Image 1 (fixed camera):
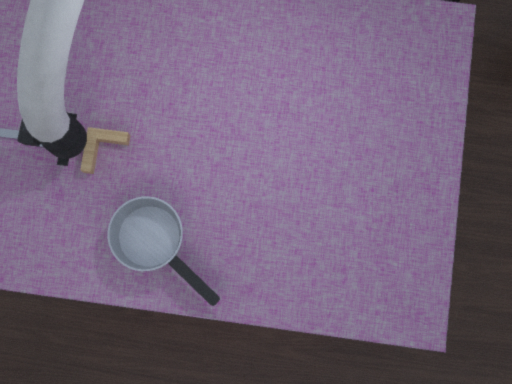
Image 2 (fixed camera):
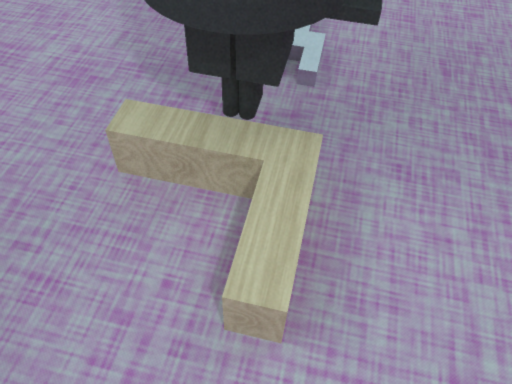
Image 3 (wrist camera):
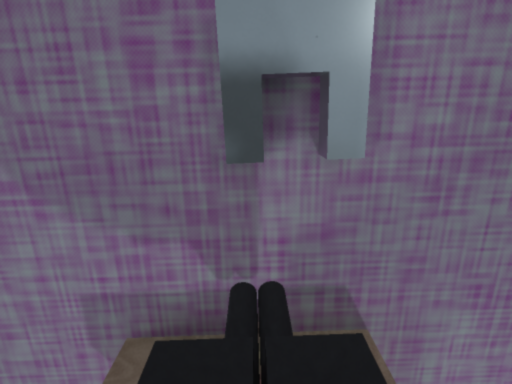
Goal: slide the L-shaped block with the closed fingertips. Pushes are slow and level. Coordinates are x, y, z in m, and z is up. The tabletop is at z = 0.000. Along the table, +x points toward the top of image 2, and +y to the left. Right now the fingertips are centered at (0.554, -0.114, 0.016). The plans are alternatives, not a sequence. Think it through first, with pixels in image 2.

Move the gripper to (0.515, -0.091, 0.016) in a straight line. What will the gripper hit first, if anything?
Path of the gripper's tip: (243, 104) to (185, 163)
Height above the table: 0.016 m to 0.016 m
After 0.012 m, a finger hits the L-shaped block at (214, 130).
Answer: The L-shaped block

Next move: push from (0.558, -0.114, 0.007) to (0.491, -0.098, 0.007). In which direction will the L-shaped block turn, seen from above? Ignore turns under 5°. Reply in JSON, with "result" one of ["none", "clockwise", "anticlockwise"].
Center of mass: (236, 187)
Path: (242, 112) to (199, 223)
Looking along the push, its line passes 0.011 m right of the center of mass.
Pushing on the right turns it counterclockwise.
Answer: {"result": "anticlockwise"}

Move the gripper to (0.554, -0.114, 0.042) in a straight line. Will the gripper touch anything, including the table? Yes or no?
Path of the gripper's tip: (243, 104) to (243, 56)
Height above the table: 0.016 m to 0.042 m
Nothing is in the way.
Answer: No

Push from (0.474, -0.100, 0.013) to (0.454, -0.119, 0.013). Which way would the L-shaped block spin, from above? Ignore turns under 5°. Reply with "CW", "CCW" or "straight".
Center of mass: (236, 187)
Path: (199, 252) to (252, 304)
Looking along the push, its line passes 0.031 m right of the center of mass.
Pushing on the right turns it counterclockwise.
Answer: CCW

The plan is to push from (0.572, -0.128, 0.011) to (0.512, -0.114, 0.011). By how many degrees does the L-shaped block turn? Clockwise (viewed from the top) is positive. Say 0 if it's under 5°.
Center of mass: (236, 187)
Path: (270, 88) to (240, 177)
The line of the push goes through the center of mass.
That leaves almost no lever to turn it.
Answer: 0
